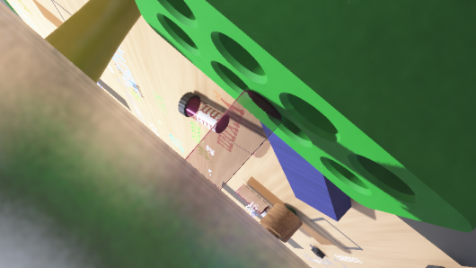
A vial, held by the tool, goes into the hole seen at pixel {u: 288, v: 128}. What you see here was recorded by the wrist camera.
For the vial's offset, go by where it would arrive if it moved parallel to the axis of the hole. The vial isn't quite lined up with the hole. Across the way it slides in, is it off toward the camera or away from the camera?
toward

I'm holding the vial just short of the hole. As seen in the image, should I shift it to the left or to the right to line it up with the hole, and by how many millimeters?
To the right, 10.6 mm

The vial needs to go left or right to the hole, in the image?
Right
